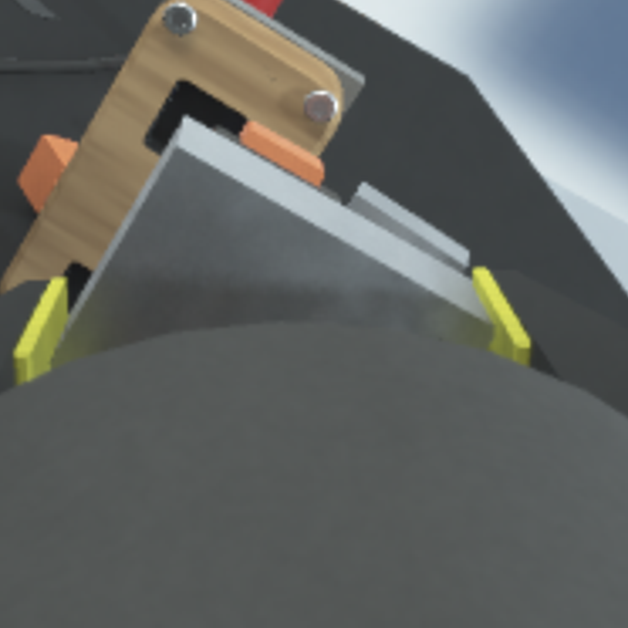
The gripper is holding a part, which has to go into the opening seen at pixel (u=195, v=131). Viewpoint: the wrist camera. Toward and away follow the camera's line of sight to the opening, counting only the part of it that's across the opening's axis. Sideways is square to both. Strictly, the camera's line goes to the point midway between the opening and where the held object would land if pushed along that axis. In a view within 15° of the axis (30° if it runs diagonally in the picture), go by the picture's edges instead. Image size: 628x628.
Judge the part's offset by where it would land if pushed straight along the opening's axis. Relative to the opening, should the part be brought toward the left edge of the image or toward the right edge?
It should be brought toward the left edge.
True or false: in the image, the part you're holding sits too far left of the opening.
False
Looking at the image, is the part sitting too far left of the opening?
No
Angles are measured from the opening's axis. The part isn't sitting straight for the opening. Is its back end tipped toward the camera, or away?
Toward
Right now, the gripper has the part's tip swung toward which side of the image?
Left
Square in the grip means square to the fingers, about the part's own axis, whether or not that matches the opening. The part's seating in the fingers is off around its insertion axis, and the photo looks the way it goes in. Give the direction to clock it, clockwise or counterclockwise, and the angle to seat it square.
counterclockwise, 31.8°
